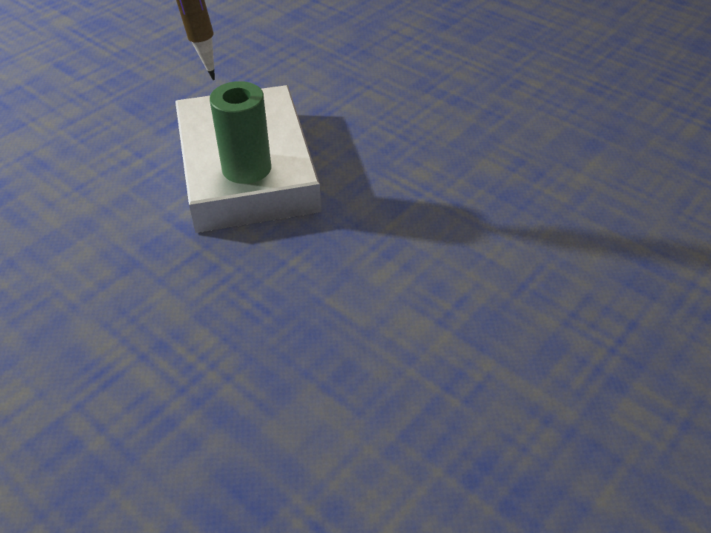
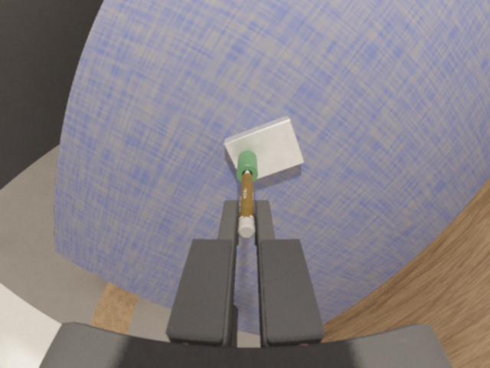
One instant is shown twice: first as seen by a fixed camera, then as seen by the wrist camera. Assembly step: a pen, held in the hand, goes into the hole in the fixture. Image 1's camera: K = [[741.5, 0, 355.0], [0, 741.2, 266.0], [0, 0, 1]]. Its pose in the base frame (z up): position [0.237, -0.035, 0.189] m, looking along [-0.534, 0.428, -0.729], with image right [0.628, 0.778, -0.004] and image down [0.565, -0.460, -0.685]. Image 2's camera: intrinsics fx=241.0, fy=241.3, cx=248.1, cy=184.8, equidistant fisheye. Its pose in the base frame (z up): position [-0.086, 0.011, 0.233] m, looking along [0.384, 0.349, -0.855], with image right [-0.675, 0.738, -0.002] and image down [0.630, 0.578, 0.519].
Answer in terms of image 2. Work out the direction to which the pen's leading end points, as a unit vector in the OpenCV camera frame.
[0.00, -0.42, 0.91]

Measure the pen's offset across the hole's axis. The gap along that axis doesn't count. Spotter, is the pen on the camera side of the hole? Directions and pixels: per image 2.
Yes

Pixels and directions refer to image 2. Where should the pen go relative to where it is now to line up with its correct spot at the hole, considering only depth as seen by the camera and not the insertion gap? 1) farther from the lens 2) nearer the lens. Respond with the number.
1

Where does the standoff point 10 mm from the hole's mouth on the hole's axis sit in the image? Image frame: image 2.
(247, 179)

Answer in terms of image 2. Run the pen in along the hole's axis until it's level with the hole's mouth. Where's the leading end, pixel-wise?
(247, 167)

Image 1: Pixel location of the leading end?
(213, 79)

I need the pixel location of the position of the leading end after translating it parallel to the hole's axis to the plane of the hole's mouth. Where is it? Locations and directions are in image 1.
(216, 93)

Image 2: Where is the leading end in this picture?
(247, 170)

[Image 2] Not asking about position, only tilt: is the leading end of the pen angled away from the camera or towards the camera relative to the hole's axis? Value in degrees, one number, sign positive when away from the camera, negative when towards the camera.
+7

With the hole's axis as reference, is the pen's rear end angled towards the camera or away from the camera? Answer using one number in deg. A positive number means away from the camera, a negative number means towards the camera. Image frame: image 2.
-7

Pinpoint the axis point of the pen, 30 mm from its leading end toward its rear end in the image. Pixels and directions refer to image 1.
(193, 10)

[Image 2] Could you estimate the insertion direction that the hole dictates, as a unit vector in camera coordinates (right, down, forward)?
[0.00, -0.52, 0.85]

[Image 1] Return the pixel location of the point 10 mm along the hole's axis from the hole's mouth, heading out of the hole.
(233, 74)

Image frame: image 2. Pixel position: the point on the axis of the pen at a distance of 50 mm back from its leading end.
(247, 192)

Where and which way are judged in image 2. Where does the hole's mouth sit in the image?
(247, 174)

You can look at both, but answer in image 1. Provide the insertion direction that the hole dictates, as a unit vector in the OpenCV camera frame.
[0.00, 0.68, 0.73]

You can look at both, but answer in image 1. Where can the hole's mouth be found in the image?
(236, 95)
